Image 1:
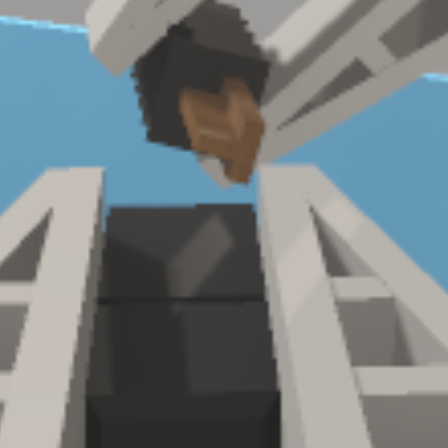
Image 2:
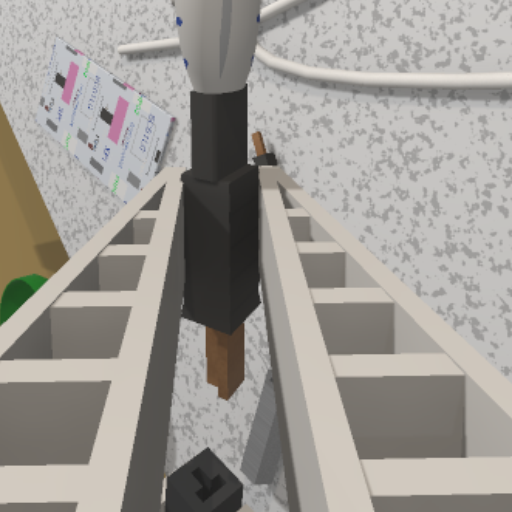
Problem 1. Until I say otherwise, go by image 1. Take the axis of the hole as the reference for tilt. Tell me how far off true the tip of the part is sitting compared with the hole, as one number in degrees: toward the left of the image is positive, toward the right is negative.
-5°
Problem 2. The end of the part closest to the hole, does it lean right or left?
It leans right.
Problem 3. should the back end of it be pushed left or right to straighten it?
right
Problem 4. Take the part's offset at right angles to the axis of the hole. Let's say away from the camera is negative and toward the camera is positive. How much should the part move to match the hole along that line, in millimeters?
-0.7 mm
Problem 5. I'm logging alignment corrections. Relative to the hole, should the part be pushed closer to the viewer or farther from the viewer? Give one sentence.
It should be pushed farther from the viewer.
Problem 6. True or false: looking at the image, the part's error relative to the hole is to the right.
True
